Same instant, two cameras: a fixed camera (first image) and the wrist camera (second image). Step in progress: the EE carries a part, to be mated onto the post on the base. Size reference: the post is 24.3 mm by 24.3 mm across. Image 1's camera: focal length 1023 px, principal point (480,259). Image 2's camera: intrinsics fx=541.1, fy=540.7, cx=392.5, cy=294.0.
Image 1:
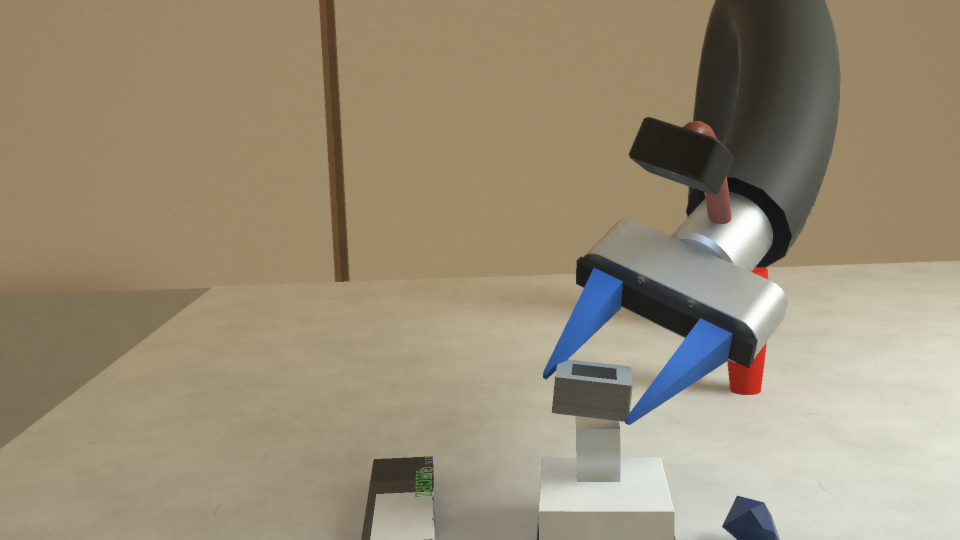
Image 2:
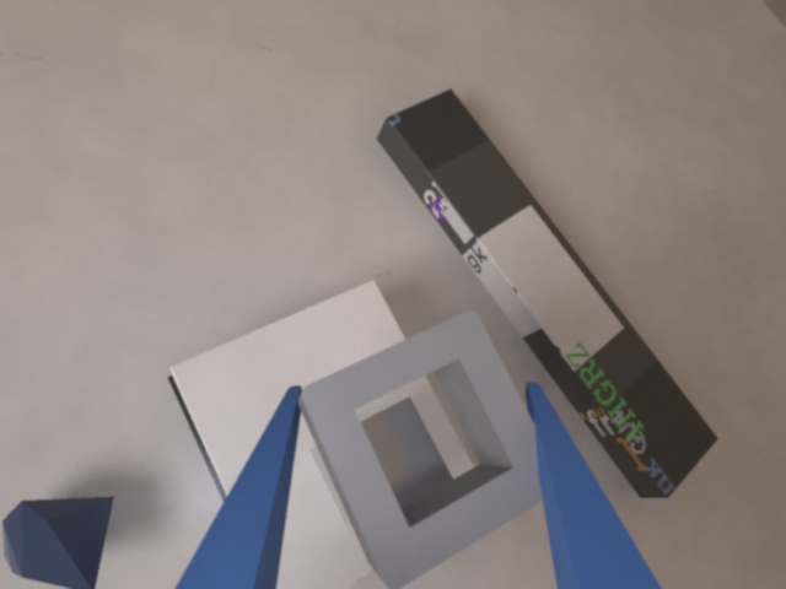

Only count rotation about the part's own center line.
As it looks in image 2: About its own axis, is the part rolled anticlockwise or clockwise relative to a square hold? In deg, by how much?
Anticlockwise, 26 deg

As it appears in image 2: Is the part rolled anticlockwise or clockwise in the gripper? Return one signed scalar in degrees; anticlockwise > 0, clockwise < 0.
+26

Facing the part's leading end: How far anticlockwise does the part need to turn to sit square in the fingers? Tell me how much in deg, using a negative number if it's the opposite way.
+26

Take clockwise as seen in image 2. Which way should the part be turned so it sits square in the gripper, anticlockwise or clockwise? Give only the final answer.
Clockwise
